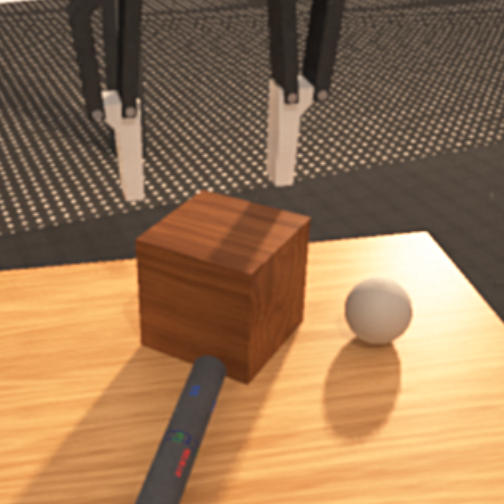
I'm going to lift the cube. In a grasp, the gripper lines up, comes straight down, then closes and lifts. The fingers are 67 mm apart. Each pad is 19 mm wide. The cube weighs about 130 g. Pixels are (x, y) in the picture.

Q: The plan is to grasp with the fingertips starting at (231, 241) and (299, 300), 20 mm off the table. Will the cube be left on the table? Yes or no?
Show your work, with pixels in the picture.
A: Way in: a finger hits the cube at (296, 232).
Answer: Yes
